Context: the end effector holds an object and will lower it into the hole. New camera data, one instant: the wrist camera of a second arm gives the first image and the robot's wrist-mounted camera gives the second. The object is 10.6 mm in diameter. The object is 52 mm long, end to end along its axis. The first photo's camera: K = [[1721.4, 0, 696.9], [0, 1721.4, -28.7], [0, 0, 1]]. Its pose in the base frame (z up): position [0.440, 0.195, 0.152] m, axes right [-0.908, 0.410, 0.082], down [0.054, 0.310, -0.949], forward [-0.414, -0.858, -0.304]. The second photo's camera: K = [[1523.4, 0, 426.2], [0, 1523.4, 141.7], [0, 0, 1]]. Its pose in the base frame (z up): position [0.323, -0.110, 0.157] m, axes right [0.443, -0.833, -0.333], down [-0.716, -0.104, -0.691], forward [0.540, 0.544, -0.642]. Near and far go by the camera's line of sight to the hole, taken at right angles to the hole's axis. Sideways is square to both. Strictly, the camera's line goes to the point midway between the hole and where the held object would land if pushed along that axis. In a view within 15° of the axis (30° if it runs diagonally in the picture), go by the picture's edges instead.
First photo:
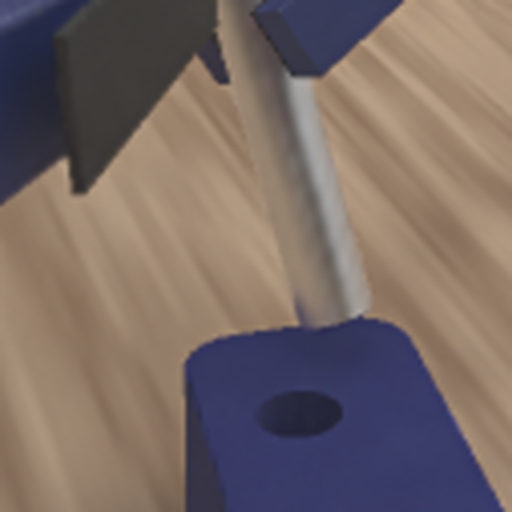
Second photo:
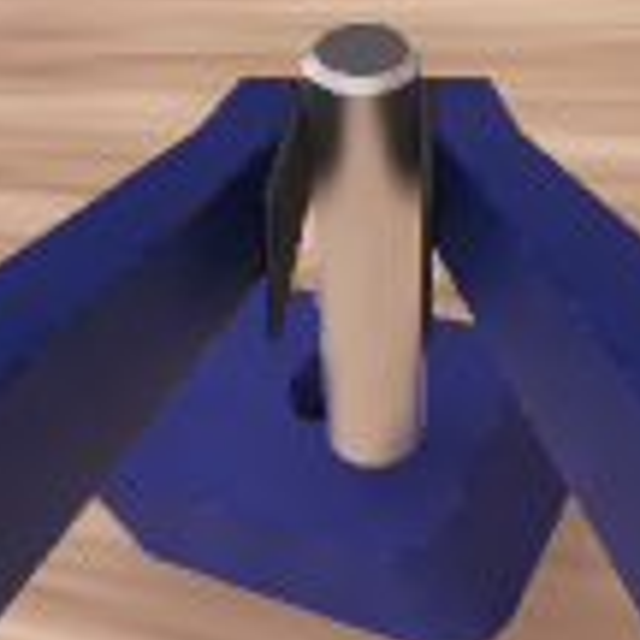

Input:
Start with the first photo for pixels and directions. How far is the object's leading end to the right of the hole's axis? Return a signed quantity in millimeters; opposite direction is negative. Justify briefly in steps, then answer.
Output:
Tip at (338, 320), hole at (299, 414)
Gap along the axis ≈ 5.5 mm
Pushed straight in, it lands at (337, 354)
Its miss has a component of 36.8 px to the right
Scale that way ≈ 7.48 px/mm
Offset = 36.8 / 7.48 = 4.9 mm
Final answer: 4.9
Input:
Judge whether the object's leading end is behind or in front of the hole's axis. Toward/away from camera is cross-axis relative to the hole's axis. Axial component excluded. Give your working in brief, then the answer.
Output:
The first photo: tip at (338, 320), hole at (299, 414)
The second photo: tip at (374, 434), hole at (331, 381)
Let g be the gap along the axis, d the offset away from the first photo's camera, and s the offset to the right in the first photo
s ≈ 4.9 mm
In the first photo it looks 12.6 mm out along the axis: 0.84 g + 0.54 d - 0.01 s = 12.6
In the second photo it looks -7.4 mm out along the axis: 0.69 g - 0.67 d - 0.27 s = -7.4
Solving: g = 5.6 mm, d = 14.8 mm
Final answer: Behind
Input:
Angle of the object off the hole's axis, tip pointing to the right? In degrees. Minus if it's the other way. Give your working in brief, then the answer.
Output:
Tip at (338, 320)
30 mm back along its center line: (281, 116)
If it were straight, that would be at (342, 122)
The difference has a component of 60.8 px to the left
At about 7.52 px/mm, that's 60.8 / 7.52 = 8.1 mm
Its top leans asin(8.1 / 30) = 16° that way, so its tip points to the right
Final answer: 16
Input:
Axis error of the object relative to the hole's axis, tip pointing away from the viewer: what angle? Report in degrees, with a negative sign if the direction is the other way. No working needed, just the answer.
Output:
-12
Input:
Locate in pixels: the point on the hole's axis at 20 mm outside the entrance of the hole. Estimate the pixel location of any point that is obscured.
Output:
(301, 278)
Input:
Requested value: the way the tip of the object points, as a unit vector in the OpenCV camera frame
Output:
[0.23, 0.96, 0.15]
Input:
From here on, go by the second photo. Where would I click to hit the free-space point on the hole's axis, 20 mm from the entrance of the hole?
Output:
(265, 276)
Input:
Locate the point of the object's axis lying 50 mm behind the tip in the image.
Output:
(362, 68)
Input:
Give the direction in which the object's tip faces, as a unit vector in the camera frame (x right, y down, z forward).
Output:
[0.00, 0.78, 0.63]
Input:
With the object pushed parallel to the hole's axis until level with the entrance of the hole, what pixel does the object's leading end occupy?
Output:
(392, 461)
